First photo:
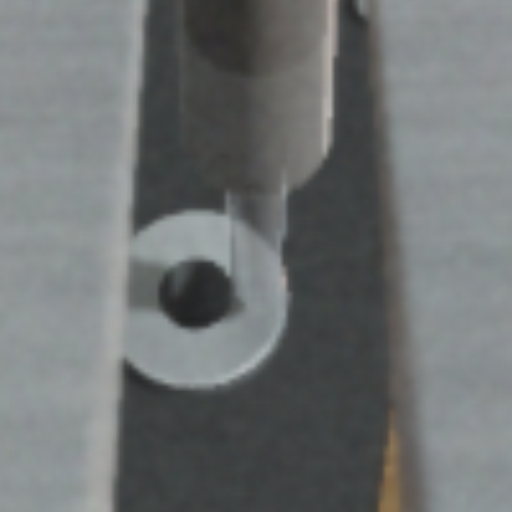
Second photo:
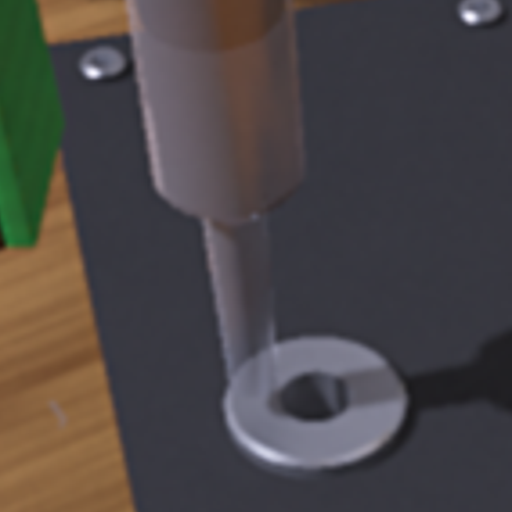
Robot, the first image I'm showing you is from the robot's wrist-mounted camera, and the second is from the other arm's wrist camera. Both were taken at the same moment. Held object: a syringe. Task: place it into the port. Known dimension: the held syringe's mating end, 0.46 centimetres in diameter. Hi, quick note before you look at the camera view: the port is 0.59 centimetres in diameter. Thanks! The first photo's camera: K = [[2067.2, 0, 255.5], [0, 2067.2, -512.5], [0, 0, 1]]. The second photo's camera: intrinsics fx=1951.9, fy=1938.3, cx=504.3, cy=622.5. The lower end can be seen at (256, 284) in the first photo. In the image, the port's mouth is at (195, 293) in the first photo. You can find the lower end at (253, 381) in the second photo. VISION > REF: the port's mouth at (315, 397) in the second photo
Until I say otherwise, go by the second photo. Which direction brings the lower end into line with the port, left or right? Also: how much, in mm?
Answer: right, 5 mm

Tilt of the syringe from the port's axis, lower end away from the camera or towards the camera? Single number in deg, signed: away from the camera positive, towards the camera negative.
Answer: 1

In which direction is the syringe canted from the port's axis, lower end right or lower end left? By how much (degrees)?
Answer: 0°
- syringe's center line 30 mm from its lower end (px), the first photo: (256, 61)
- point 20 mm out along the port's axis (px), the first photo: (187, 160)
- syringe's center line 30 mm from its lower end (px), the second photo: (218, 73)
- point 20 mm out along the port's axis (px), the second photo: (301, 206)
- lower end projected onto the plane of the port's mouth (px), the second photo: (256, 408)
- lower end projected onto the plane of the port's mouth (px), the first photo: (256, 303)

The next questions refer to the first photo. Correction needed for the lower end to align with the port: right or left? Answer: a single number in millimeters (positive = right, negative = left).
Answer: -5
